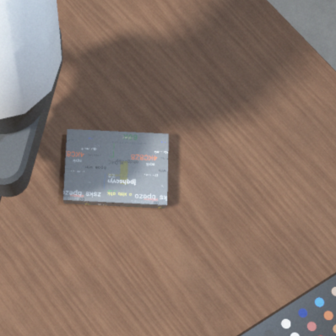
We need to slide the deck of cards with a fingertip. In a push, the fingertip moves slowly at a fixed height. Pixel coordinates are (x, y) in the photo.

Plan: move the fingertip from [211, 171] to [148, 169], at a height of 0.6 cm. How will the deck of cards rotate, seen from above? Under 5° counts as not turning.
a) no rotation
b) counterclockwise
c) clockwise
a
